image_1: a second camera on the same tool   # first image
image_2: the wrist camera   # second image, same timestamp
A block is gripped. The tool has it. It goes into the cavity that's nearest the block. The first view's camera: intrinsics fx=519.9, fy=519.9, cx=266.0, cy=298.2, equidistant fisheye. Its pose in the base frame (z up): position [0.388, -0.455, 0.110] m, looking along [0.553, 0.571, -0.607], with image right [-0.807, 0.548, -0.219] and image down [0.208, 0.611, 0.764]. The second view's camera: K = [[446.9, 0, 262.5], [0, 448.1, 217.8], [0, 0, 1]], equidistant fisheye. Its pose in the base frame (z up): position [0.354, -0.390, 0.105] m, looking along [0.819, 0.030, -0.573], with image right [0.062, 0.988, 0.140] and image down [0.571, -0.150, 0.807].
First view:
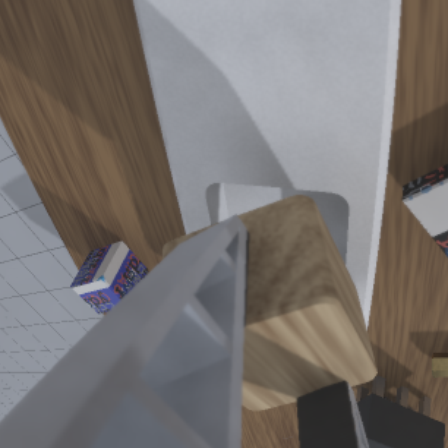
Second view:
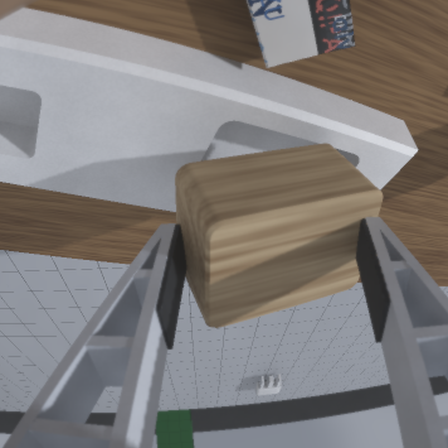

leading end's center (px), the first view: (268, 270)
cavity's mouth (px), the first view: (279, 256)
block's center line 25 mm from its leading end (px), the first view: (284, 365)
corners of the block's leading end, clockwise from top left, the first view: (160, 244), (305, 191), (355, 292), (242, 327)
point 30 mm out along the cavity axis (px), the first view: (253, 348)
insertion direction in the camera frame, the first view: [0.22, -0.76, 0.61]
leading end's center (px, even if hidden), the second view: (255, 204)
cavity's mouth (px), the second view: (272, 177)
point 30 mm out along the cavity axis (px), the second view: (289, 261)
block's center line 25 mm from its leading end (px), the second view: (295, 261)
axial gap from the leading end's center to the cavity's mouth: 12 mm
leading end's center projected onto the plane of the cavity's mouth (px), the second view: (249, 171)
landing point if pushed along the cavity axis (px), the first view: (279, 235)

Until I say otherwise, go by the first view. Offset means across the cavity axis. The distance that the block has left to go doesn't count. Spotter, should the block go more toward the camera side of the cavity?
No

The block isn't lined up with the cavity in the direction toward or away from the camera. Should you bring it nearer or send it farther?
Farther

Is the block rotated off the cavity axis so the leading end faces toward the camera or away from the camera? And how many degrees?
toward, 4 degrees

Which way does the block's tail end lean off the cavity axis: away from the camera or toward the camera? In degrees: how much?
away, 4 degrees

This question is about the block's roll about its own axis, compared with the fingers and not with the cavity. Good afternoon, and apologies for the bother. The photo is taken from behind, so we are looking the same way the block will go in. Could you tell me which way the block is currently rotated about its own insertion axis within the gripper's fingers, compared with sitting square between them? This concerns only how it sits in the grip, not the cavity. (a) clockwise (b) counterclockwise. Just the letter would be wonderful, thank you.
a

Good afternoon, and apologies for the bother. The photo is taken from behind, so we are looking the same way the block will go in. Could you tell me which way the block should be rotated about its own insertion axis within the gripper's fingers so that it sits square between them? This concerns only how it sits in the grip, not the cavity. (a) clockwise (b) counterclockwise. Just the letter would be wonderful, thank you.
b

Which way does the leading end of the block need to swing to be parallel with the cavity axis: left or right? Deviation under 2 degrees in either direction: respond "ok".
right

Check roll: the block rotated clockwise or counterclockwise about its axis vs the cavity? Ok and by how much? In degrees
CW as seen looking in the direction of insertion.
counterclockwise, 17 degrees

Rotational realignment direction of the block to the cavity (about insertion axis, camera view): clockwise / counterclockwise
clockwise

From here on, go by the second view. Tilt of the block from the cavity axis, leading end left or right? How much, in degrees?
left, 18 degrees

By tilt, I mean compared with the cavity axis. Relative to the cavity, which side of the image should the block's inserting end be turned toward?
Right
